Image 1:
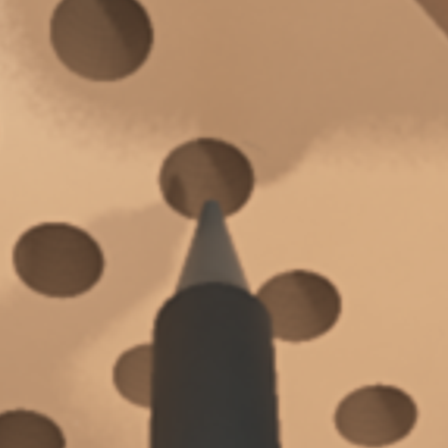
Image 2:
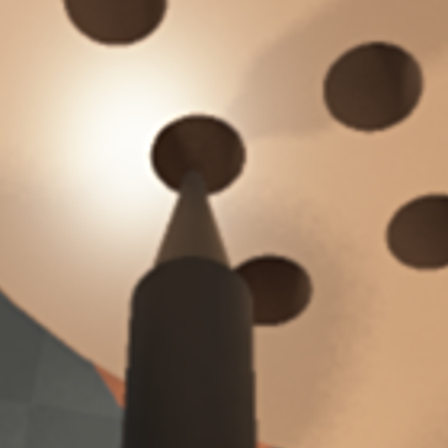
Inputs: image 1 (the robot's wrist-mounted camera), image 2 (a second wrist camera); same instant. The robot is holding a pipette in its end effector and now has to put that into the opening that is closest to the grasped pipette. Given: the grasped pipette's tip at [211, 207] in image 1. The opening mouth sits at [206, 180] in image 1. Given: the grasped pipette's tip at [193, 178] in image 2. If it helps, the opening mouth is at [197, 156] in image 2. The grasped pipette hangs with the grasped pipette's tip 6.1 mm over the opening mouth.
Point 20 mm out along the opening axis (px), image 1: [205, 265]
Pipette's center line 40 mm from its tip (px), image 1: [214, 399]
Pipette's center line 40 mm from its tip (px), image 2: [190, 375]
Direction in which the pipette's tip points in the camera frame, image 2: [0.01, -0.69, 0.72]
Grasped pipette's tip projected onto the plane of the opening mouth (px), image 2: [193, 153]
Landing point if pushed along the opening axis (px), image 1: [211, 182]

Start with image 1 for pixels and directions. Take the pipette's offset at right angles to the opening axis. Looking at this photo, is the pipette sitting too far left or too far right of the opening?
It's sitting too far right.

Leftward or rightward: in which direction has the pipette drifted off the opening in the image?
Rightward

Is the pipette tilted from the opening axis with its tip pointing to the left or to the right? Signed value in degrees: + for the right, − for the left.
-1

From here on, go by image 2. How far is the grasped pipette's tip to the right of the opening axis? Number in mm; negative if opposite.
-0.6

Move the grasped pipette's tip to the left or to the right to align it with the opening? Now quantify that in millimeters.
Right, 0.6 mm

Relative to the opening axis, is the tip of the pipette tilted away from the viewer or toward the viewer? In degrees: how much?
0°
